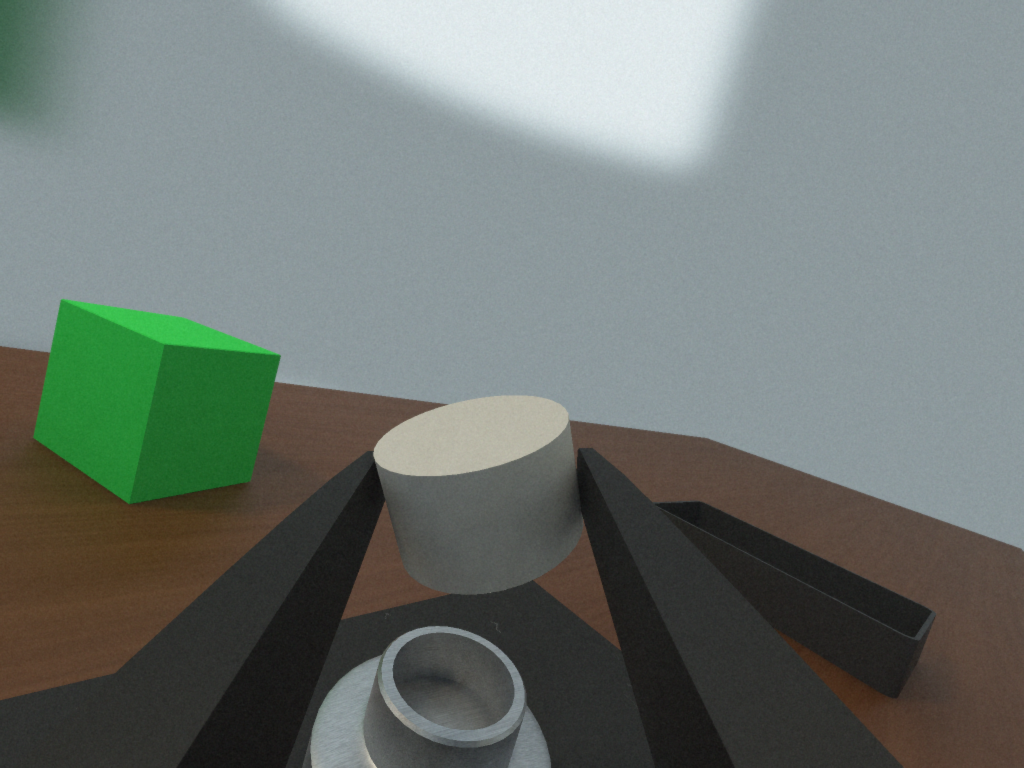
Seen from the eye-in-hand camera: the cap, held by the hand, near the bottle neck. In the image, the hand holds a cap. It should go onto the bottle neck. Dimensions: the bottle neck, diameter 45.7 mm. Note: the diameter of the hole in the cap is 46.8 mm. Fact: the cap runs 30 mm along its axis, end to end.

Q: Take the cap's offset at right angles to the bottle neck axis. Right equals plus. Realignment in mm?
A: 2 mm
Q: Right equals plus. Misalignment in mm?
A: -2 mm
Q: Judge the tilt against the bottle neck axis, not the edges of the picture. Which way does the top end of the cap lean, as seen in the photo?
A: Left
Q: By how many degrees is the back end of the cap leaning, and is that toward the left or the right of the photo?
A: 24°, toward the left.
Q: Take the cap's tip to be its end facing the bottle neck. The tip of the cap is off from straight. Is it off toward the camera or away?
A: away
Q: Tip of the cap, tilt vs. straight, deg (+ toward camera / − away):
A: -14°
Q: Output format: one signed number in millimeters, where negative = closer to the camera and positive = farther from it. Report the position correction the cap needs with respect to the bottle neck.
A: 8
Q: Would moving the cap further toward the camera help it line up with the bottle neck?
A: No
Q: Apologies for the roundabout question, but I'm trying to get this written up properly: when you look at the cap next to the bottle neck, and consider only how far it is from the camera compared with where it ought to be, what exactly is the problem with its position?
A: It's too close to the camera
